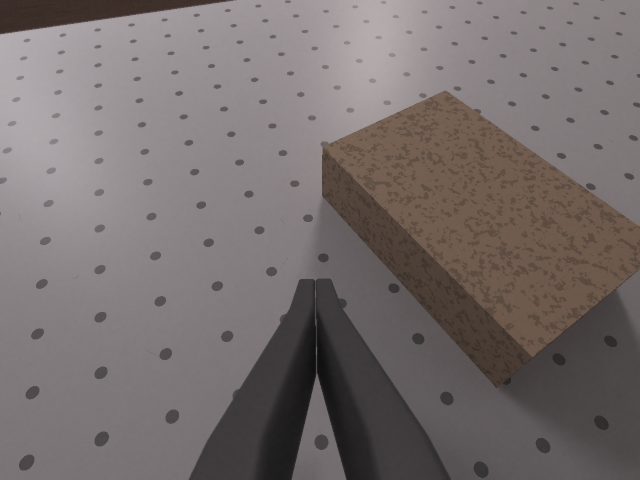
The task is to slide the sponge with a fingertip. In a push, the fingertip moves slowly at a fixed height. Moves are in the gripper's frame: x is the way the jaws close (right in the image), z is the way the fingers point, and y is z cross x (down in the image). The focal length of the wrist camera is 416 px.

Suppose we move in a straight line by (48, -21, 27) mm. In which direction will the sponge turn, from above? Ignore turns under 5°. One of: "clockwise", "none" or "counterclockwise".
none

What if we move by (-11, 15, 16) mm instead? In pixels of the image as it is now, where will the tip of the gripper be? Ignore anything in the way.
(286, 329)

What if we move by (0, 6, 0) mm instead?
(316, 329)

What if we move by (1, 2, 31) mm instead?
(318, 280)
